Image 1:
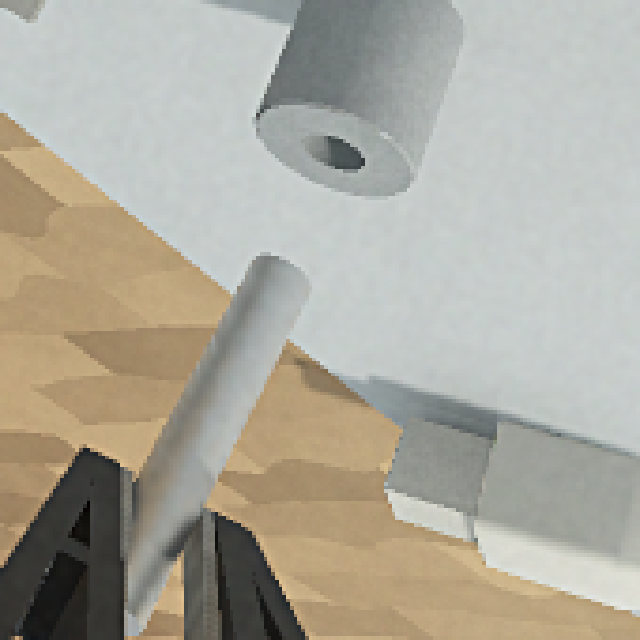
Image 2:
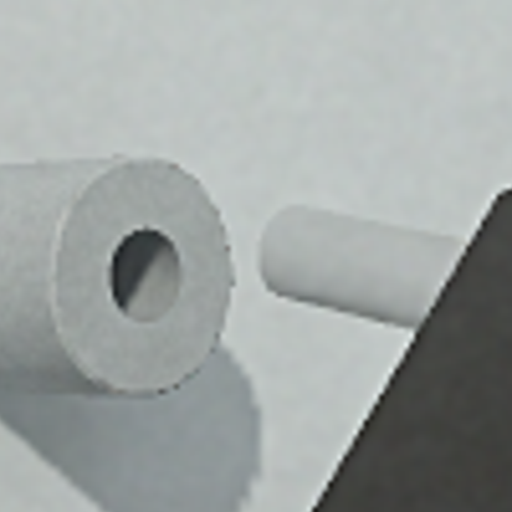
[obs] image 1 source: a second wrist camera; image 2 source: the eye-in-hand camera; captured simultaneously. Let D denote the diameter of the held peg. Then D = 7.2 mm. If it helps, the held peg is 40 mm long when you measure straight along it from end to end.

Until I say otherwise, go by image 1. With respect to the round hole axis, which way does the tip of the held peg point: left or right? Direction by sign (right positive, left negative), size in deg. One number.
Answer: 6

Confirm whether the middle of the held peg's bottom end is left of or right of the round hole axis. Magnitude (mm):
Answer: 0.5 mm left

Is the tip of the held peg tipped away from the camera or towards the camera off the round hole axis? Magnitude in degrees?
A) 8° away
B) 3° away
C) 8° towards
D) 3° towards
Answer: A

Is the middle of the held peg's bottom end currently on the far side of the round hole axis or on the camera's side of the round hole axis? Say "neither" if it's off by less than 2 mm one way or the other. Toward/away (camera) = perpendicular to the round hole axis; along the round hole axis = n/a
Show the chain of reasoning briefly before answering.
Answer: Image 1: tip at [281, 276], round hole at [333, 152]
Image 2: tip at [293, 251], round hole at [146, 275]
Let g be the gap along the axis, d the offset away from image 1's camera, and s the offset to the right in image 1
s ≈ -0.5 mm
In image 1 it looks 14.4 mm out along the axis: 0.9 g + 0.44 d = 14.4
In image 2 it looks -1.7 mm across the axis (down is positive): -0.68 d - 0.74 s = -1.7
Solving: g = 14.5 mm, d = 3.0 mm
So: Far side
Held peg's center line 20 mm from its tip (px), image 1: [200, 433]
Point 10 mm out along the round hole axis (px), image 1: [303, 231]
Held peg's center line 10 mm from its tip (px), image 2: [381, 271]
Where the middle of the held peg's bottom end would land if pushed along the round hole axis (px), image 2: [170, 253]
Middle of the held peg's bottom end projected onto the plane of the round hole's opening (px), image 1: [325, 162]

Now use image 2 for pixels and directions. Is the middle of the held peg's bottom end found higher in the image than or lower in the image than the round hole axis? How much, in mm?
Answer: 1.7 mm higher

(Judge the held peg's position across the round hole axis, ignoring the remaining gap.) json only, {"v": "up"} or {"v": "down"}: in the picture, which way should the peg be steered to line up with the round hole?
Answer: {"v": "down"}
